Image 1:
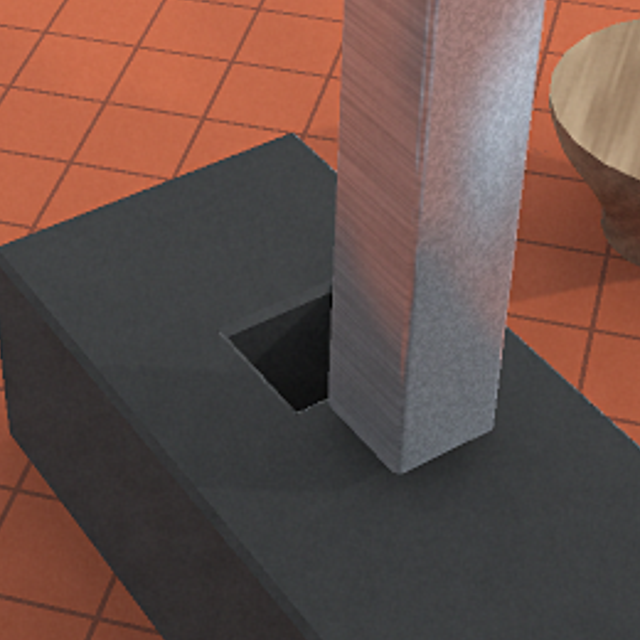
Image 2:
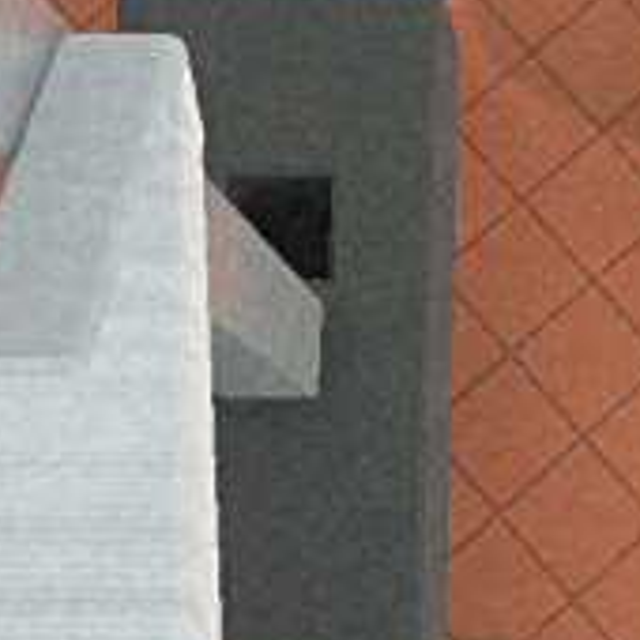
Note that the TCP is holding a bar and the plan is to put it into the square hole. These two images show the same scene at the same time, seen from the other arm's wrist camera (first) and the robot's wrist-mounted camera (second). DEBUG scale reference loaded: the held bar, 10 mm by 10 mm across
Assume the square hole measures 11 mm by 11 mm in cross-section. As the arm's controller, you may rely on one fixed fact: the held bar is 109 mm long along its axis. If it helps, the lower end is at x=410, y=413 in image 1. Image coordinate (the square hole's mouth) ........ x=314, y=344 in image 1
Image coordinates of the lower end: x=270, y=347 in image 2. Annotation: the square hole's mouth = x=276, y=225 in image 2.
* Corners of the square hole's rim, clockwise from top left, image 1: x=226, y=331, x=330, y=286, x=403, y=357, x=297, y=406
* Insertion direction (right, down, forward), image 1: [0.01, 0.76, 0.65]
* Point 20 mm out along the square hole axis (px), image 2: x=235, y=178
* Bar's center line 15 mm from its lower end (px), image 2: x=239, y=322
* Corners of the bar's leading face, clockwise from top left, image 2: x=222, y=298, x=322, y=298, x=318, y=397, x=217, y=397
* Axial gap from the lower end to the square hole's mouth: 2 mm
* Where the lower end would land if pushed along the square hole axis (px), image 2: x=274, y=351
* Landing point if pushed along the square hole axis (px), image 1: x=408, y=434
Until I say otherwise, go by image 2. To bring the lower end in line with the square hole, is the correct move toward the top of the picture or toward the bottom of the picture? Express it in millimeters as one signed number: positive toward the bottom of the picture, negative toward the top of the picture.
-13
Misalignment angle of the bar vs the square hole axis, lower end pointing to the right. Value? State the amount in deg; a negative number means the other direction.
0
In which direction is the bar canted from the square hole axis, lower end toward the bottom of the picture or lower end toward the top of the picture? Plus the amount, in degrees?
0 degrees
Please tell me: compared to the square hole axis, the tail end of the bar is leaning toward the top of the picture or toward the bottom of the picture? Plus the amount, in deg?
0 degrees
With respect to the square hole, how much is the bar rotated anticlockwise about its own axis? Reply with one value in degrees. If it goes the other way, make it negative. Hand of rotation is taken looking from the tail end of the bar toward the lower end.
0
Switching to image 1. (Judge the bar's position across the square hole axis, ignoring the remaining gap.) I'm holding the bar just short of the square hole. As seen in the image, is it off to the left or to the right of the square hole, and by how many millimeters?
To the right, 8 mm
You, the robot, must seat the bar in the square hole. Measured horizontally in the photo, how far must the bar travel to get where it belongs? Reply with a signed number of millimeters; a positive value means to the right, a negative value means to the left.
-8 mm
